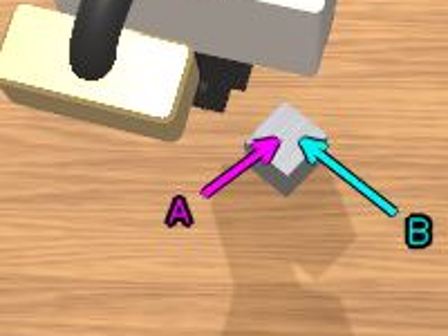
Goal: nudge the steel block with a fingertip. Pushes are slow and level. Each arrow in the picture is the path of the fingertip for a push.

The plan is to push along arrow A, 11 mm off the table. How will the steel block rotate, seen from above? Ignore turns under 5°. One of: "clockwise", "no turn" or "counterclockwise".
clockwise

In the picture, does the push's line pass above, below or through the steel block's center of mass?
Above it

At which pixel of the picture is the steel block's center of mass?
(285, 149)

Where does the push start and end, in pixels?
From (205, 193) to (274, 141)
